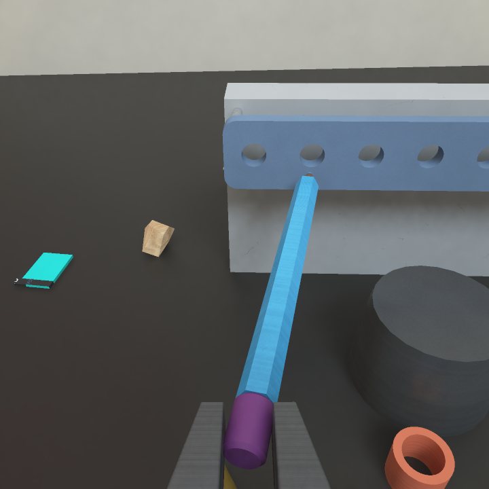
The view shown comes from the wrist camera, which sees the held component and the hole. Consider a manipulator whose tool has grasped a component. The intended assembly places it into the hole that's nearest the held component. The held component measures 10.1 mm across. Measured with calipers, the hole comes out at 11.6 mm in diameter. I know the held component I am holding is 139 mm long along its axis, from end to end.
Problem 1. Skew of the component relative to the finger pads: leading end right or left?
right
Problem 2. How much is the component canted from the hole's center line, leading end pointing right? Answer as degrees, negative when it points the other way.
10
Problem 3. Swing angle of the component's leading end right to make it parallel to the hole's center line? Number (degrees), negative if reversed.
-10
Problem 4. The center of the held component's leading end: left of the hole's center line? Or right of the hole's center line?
left
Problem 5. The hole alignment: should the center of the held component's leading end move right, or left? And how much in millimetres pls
2.5 mm right
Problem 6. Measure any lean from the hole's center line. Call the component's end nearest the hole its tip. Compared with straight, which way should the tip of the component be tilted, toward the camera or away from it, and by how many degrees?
Toward the camera, 4°
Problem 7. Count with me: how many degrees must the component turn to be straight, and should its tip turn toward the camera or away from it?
4 degrees, toward the camera.
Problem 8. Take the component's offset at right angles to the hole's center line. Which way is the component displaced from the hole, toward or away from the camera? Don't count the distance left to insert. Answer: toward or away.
away
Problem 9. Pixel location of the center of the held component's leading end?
(310, 173)
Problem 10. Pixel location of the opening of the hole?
(312, 155)
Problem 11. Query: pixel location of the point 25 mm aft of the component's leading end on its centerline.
(303, 199)
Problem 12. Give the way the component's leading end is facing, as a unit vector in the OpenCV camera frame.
[0.22, -0.57, 0.79]
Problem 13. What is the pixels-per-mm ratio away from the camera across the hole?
2.0
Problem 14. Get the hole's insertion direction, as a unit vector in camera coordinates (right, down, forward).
[0.03, -0.60, 0.80]
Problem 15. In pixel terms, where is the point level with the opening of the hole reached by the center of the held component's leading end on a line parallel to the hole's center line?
(309, 170)
